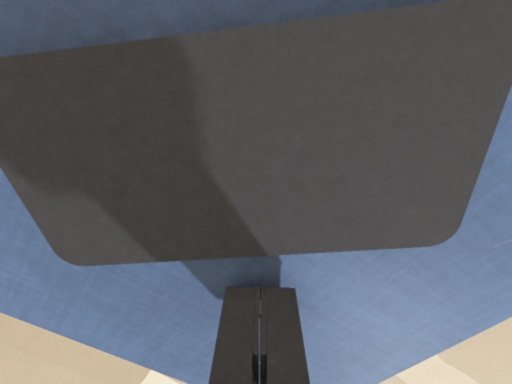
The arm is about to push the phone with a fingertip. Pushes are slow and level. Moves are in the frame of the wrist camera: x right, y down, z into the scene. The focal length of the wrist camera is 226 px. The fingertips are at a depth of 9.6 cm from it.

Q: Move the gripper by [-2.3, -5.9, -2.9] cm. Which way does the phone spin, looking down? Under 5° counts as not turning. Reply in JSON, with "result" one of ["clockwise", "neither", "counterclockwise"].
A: {"result": "clockwise"}

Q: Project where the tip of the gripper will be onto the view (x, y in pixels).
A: [186, 157]

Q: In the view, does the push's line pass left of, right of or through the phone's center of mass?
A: Left of it
